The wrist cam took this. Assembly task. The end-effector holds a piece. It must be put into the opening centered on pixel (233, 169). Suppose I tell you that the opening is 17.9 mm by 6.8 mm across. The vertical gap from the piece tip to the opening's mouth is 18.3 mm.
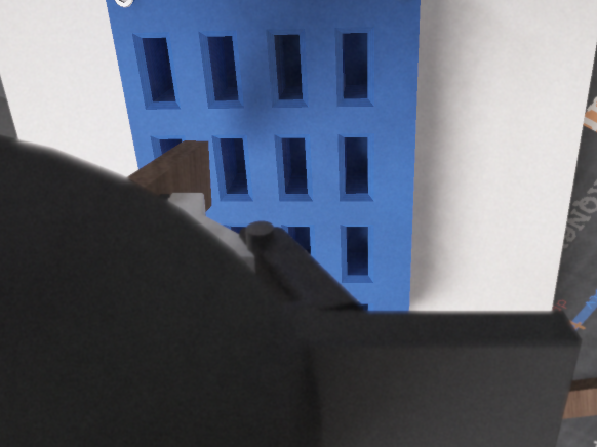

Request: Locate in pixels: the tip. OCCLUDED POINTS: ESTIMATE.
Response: [199, 172]

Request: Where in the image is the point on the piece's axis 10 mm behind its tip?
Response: [185, 184]

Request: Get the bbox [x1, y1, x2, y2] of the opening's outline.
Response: [218, 140, 247, 196]

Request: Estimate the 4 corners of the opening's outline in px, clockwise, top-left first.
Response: [218, 140], [241, 140], [247, 196], [225, 196]

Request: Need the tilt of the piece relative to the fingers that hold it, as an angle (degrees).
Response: 9

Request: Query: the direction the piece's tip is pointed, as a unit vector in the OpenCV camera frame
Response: [0.11, -0.28, 0.95]

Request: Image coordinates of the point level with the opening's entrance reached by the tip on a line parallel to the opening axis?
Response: [217, 147]

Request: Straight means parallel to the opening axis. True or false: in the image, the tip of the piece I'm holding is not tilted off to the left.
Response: True

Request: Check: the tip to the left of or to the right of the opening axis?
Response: left

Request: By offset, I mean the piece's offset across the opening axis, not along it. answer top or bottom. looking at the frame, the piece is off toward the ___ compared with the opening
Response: top

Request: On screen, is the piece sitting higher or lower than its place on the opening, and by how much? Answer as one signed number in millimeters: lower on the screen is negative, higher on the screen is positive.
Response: +7 mm

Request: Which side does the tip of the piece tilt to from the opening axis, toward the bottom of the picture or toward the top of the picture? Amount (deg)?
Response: 7° down

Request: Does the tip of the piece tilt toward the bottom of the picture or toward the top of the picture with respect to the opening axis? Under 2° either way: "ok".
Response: down

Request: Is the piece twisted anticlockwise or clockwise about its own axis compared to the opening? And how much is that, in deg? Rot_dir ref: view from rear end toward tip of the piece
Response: 2° clockwise

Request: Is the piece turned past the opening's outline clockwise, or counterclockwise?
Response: clockwise
